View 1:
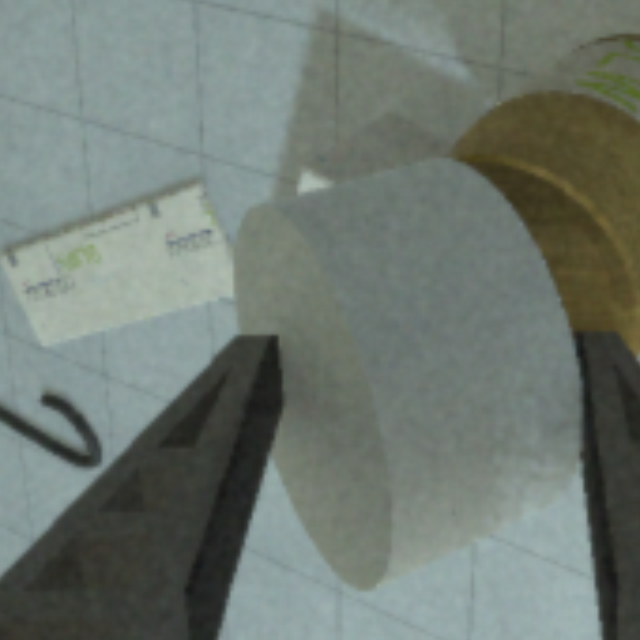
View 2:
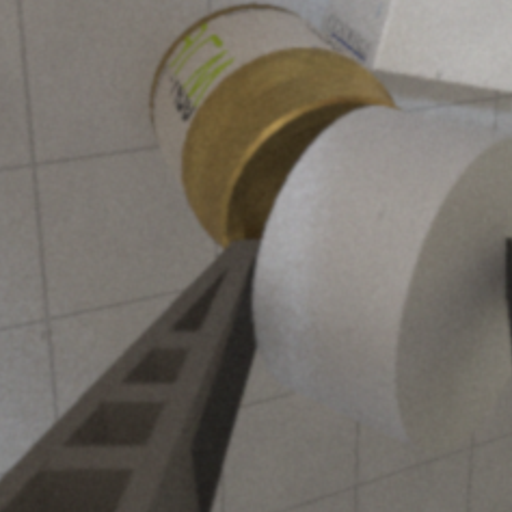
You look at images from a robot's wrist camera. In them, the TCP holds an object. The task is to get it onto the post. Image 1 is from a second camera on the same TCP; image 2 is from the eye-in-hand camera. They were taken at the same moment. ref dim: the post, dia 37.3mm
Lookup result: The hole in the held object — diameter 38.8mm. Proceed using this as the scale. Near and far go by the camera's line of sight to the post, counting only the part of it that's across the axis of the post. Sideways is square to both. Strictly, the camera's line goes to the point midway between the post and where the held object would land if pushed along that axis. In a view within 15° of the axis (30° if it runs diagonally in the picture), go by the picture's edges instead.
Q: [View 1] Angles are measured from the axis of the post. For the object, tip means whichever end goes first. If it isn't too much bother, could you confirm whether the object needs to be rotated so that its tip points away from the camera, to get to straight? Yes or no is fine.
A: Yes
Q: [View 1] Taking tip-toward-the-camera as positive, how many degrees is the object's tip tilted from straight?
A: 20 degrees
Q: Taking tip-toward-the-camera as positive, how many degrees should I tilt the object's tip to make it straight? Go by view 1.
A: -20 degrees
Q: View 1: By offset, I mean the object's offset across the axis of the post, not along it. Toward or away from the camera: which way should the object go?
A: Away from the camera
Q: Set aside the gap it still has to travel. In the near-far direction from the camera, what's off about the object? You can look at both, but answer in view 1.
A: It's too near the camera.
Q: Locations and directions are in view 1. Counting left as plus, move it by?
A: 1.0 mm
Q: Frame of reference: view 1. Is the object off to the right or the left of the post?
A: It's off to the right.
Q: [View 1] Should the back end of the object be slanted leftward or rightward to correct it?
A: It should be slanted rightward.
